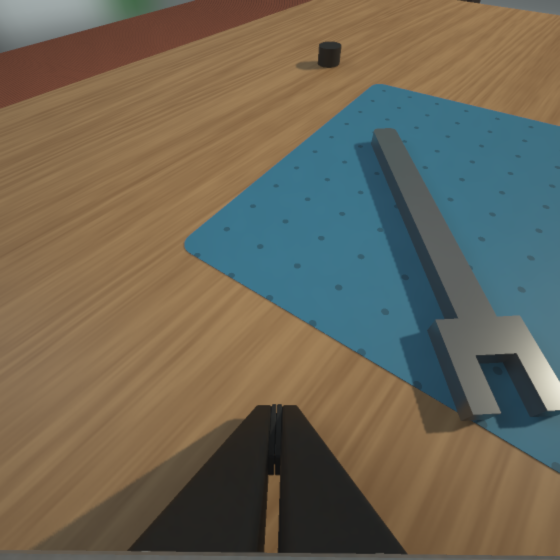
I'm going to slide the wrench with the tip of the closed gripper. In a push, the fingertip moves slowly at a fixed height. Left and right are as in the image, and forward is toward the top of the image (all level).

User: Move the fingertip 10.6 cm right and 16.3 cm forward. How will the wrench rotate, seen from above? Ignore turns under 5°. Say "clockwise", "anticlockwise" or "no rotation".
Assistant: clockwise

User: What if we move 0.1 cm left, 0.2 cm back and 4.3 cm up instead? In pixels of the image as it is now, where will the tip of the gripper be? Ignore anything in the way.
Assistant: [266, 378]
